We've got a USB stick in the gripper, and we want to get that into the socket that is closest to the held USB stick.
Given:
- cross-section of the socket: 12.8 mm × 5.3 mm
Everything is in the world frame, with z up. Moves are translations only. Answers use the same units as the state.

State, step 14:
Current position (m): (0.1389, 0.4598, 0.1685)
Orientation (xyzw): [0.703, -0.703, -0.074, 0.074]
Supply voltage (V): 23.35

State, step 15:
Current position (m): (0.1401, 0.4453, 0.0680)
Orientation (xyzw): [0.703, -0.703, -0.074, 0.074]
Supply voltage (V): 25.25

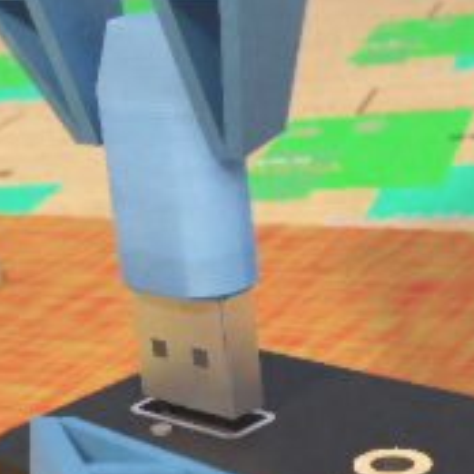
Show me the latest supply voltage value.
25.25 V

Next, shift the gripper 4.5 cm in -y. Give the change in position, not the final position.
(0.0000, -0.0450, 0.0000)

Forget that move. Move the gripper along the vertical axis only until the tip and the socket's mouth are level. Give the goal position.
(0.1401, 0.4453, 0.0668)
